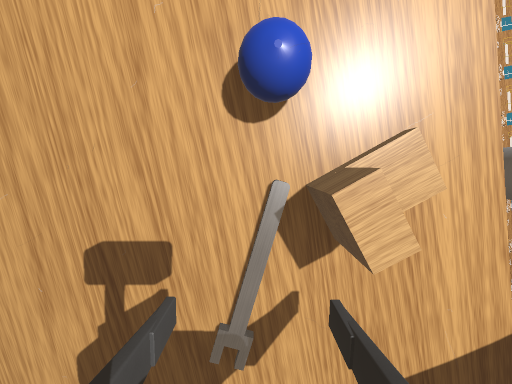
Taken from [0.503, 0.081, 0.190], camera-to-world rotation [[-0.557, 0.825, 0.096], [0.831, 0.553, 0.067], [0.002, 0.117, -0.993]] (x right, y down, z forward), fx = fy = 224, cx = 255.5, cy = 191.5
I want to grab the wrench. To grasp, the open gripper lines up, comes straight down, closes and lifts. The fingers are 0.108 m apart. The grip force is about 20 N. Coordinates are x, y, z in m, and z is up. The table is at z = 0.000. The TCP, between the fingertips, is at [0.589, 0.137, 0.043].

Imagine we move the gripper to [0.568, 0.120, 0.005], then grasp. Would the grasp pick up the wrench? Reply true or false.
true
